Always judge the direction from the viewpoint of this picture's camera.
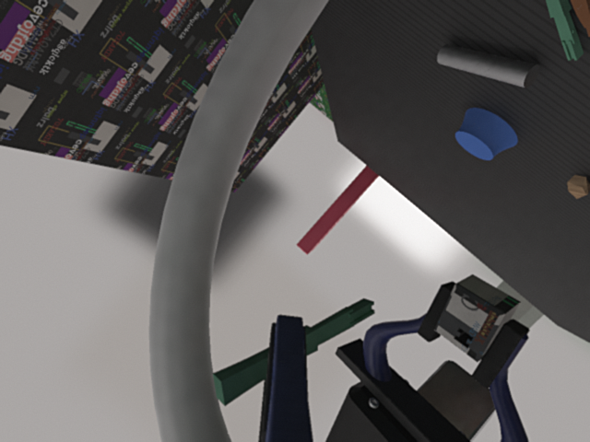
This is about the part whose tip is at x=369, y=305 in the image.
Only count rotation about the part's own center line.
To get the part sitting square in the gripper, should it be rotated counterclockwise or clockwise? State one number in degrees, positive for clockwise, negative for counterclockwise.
22
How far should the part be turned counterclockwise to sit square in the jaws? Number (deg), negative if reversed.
-22
